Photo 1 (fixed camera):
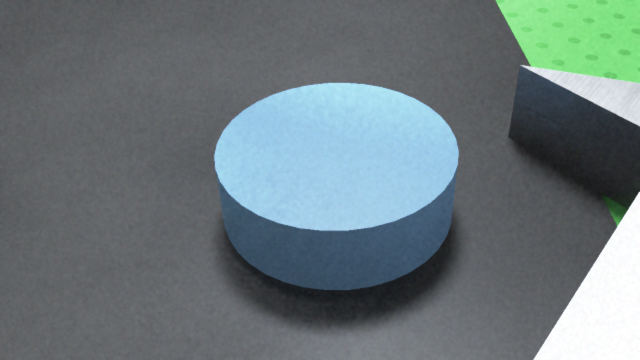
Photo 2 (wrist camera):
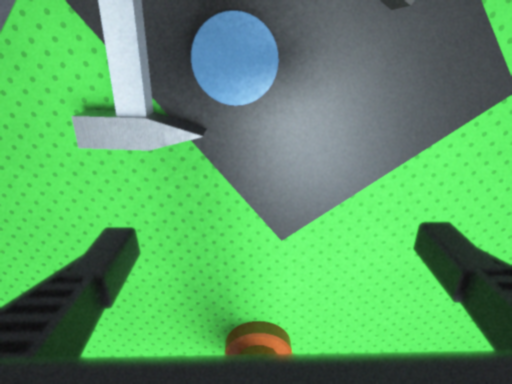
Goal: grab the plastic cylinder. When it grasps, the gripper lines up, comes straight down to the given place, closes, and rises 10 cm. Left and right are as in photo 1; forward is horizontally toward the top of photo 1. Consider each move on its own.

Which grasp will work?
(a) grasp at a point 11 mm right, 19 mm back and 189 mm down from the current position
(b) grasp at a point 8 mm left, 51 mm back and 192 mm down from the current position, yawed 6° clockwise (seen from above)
(b)
